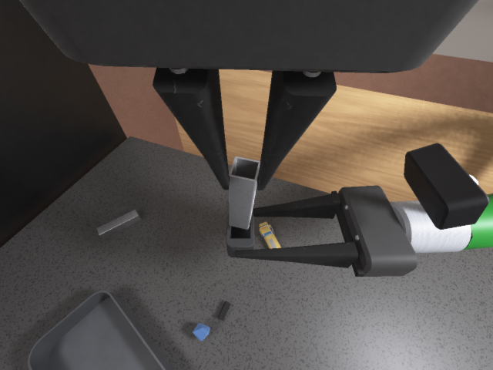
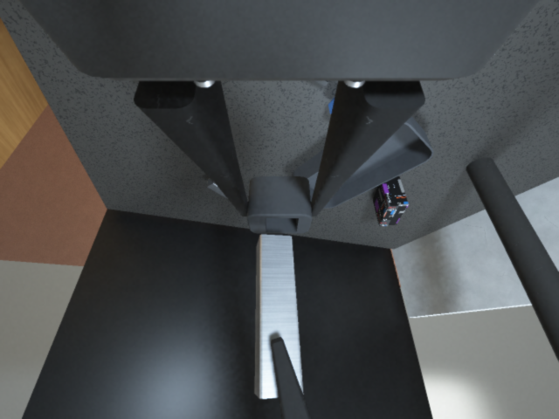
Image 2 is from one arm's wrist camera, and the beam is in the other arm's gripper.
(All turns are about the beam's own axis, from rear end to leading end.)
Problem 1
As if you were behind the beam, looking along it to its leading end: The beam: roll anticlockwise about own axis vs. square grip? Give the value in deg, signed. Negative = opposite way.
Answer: -12
